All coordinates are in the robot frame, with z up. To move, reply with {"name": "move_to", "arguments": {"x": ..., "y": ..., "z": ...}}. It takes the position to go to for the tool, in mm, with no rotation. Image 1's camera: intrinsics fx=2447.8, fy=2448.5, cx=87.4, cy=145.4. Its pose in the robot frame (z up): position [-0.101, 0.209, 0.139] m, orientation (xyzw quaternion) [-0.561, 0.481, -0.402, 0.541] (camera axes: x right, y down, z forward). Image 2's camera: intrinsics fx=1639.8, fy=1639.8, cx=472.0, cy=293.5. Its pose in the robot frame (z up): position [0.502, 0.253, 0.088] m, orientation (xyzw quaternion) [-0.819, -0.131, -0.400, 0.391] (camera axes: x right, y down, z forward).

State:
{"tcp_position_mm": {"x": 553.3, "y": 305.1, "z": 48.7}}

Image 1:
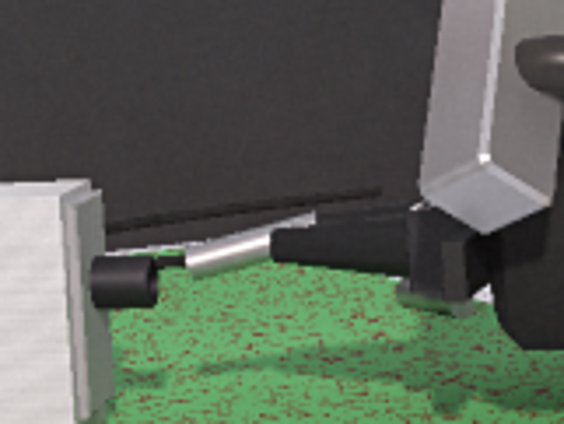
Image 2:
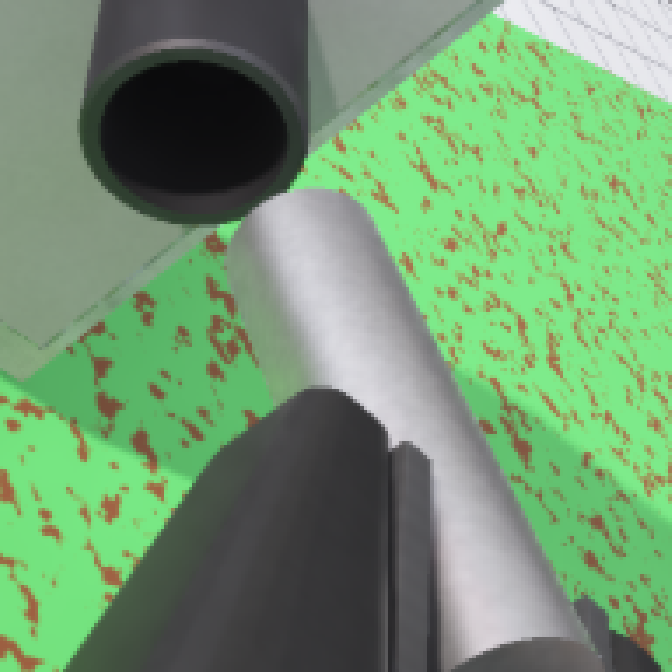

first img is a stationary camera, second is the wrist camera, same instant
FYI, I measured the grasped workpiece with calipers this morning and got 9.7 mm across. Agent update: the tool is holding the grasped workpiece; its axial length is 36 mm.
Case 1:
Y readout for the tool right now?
305.1 mm
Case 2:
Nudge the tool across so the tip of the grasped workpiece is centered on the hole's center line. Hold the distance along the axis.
{"name": "move_to", "arguments": {"x": 546.7, "y": 305.3, "z": 45.5}}
